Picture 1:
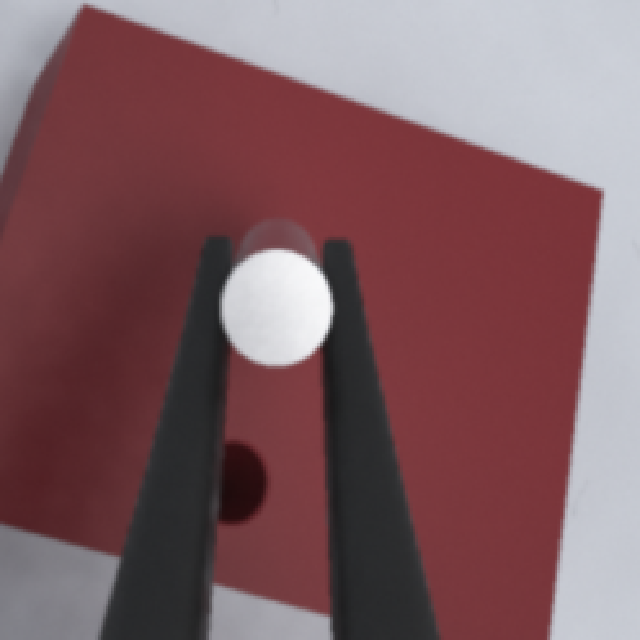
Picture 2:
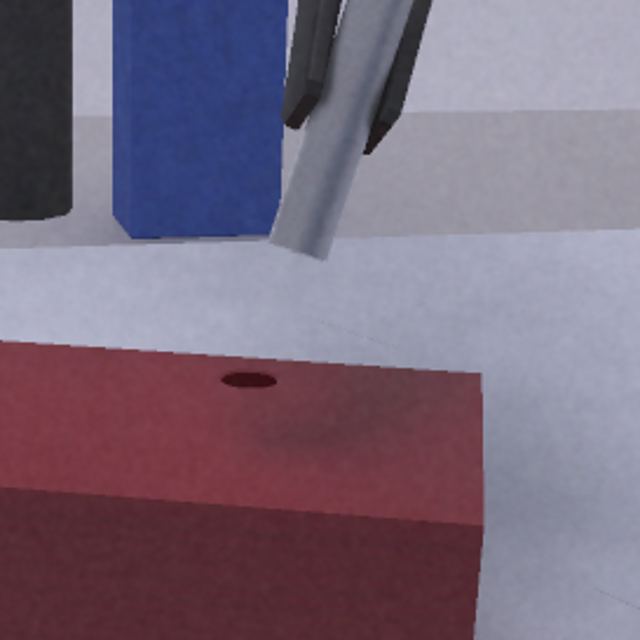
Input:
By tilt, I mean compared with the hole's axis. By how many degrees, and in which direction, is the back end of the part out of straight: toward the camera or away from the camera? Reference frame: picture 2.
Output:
16°, away from the camera
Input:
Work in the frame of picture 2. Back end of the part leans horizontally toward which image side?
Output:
Right
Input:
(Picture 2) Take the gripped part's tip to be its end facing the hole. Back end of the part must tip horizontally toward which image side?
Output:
Left
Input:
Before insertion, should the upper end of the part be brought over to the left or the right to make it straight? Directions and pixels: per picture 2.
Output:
left
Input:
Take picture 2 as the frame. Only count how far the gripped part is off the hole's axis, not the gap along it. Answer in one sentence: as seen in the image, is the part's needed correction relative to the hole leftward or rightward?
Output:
Its needed correction is leftward.
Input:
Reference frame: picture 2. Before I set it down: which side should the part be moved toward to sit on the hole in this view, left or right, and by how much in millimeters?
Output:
Left, 7 millimeters
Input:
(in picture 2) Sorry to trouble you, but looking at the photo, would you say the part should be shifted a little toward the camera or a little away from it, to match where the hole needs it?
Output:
away
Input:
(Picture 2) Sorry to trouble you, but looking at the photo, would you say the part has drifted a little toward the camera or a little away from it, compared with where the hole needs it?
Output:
toward
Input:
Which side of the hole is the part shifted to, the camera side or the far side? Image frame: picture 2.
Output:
The camera side, 25 mm.
